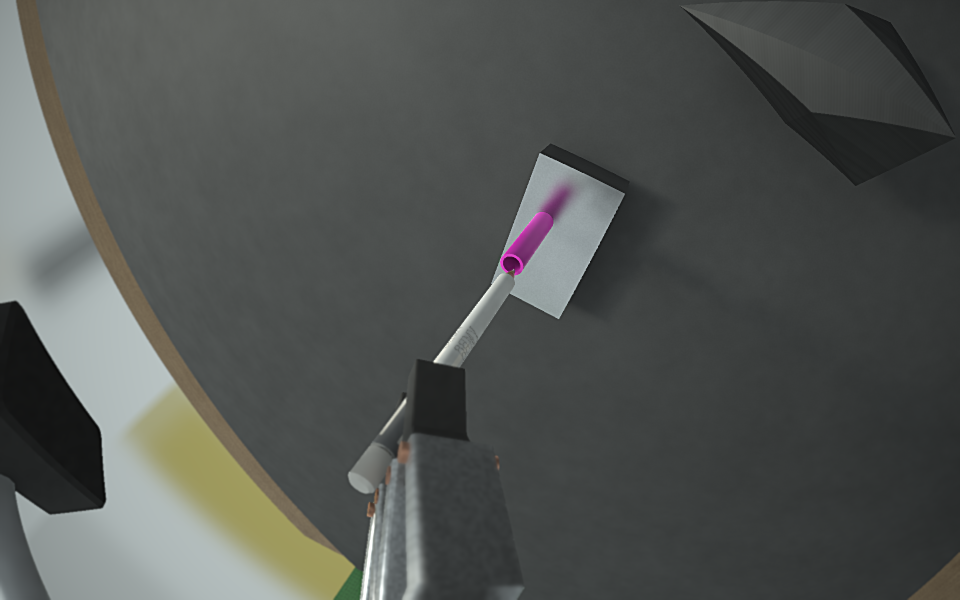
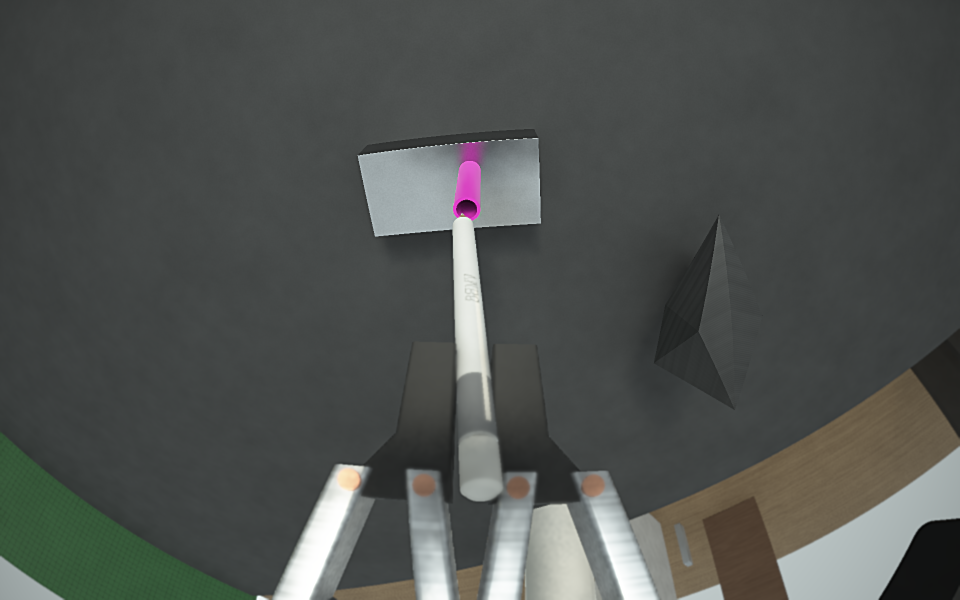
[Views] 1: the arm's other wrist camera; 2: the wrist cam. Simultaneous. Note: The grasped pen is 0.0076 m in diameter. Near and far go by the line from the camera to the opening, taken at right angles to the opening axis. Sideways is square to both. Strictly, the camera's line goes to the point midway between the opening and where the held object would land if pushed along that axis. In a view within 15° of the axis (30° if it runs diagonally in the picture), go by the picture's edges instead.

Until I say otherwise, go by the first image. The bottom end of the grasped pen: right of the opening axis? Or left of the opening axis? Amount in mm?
2 mm right
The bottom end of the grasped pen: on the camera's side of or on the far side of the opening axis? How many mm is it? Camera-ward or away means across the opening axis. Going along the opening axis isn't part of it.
1 mm to the far side
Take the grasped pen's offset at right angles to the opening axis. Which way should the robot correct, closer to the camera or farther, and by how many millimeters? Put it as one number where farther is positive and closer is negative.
-1 mm
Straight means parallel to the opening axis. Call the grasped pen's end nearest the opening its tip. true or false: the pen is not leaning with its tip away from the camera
false
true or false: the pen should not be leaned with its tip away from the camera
true
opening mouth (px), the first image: (511, 264)
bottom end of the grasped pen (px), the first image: (514, 270)
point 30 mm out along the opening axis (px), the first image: (483, 303)
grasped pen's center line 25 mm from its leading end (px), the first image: (493, 299)
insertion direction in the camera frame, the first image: [0.42, -0.56, 0.72]
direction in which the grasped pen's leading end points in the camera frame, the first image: [0.39, -0.52, 0.76]
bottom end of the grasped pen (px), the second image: (462, 214)
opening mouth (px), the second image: (466, 209)
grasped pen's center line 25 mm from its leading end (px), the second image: (464, 245)
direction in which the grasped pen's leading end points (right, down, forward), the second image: [-0.05, -0.60, 0.80]
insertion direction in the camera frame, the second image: [0.02, -0.60, 0.80]
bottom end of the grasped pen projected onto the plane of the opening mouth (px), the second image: (462, 214)
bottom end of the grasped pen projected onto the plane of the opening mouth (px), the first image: (514, 270)
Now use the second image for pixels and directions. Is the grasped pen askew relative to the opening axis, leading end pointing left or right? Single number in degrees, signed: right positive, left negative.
-4
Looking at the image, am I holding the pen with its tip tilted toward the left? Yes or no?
Yes
